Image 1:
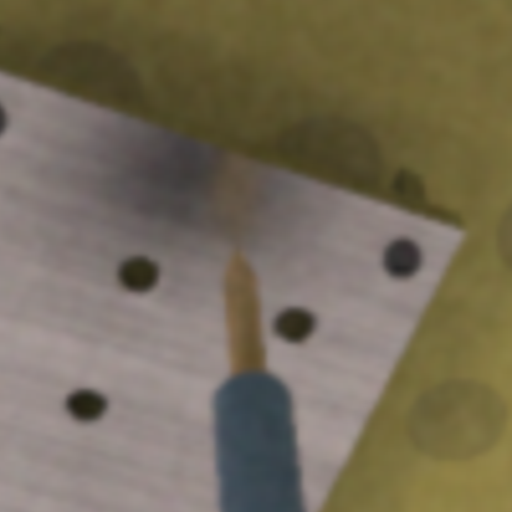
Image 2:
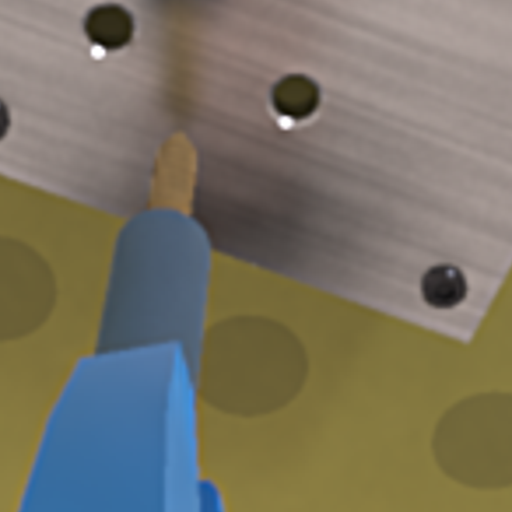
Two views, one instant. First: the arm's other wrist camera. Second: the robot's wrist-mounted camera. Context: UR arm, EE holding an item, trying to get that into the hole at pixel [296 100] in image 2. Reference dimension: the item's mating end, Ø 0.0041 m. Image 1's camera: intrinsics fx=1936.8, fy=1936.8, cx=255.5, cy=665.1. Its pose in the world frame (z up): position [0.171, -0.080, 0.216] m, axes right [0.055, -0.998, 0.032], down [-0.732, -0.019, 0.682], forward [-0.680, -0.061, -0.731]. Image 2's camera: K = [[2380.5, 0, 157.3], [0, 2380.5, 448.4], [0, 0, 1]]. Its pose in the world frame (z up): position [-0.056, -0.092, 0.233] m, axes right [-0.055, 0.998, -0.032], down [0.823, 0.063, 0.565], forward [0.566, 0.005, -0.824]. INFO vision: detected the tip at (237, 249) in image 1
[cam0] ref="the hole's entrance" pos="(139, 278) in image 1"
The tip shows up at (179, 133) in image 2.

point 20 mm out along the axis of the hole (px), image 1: (136, 375)
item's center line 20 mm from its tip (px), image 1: (247, 357)
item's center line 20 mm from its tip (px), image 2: (167, 216)
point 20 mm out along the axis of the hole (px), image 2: (299, 196)
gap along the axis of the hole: 0.2 mm
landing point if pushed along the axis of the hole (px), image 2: (179, 132)
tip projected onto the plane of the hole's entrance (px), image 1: (237, 248)

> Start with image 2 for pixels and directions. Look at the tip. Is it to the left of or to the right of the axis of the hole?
left

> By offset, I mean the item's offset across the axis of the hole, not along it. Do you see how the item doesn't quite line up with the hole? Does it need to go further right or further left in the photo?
It needs to go further right.

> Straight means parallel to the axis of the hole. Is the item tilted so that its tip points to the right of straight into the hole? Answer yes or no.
yes

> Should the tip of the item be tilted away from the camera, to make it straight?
No

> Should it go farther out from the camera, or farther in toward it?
Farther in toward the camera, 3.6 mm.

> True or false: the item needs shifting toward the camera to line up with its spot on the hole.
True
